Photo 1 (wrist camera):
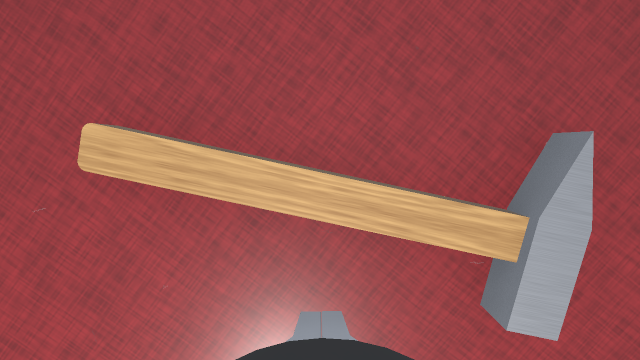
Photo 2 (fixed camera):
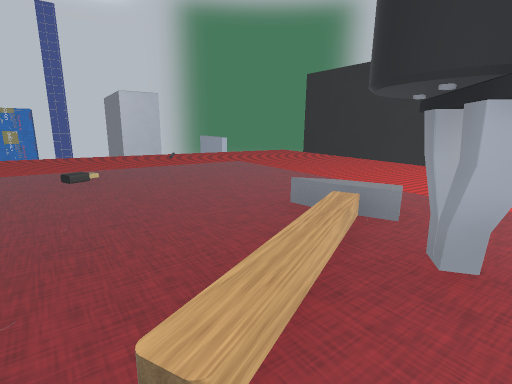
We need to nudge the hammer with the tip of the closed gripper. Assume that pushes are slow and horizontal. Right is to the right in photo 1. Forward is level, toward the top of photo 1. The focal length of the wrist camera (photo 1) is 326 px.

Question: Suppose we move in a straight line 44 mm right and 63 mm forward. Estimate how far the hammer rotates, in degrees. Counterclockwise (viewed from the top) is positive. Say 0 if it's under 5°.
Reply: -35

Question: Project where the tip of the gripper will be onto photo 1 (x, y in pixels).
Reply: (427, 185)

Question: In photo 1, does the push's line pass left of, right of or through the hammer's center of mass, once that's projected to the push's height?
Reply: Left of it
